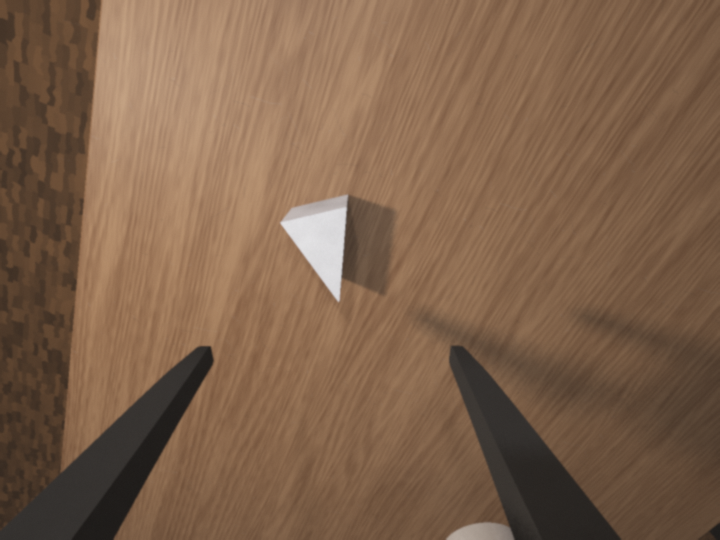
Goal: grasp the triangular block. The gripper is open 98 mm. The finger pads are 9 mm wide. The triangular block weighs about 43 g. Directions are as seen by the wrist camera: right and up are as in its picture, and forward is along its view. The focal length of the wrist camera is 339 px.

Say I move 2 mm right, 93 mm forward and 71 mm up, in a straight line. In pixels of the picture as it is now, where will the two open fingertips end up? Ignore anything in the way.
(274, 216) and (416, 216)

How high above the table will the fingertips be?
5 mm

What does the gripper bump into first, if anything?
Nothing

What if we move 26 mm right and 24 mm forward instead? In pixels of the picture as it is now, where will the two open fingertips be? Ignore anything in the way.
(286, 341) and (489, 340)

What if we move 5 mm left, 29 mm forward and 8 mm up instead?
(227, 323) and (423, 323)

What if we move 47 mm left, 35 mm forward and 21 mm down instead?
(150, 376) and (341, 376)

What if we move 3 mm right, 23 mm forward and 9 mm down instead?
(240, 360) and (444, 360)
